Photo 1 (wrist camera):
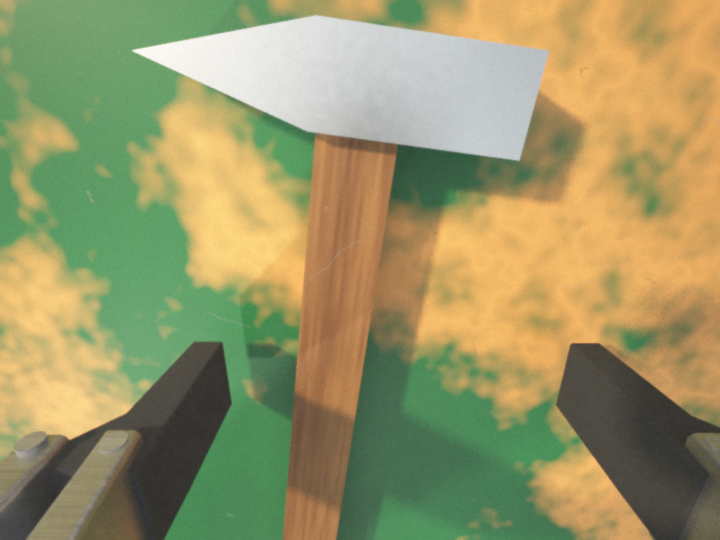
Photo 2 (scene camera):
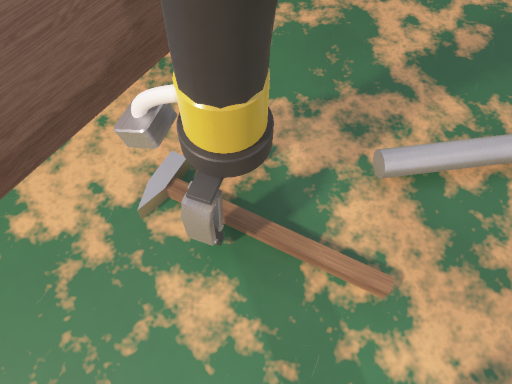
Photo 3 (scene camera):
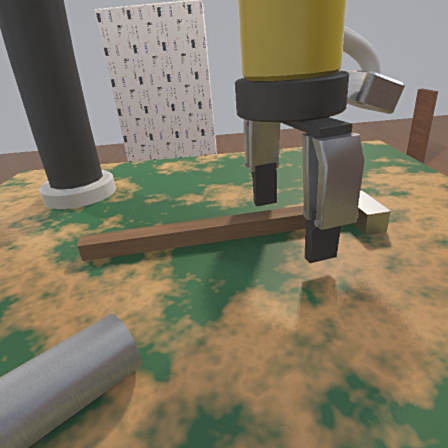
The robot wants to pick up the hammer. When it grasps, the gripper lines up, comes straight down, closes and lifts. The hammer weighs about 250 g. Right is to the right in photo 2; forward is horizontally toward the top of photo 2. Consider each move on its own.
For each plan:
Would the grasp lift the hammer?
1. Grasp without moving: Yes.
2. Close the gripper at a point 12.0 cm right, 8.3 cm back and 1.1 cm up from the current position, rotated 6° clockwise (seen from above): No.
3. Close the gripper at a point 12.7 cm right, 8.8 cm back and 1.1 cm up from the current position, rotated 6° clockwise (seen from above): No.
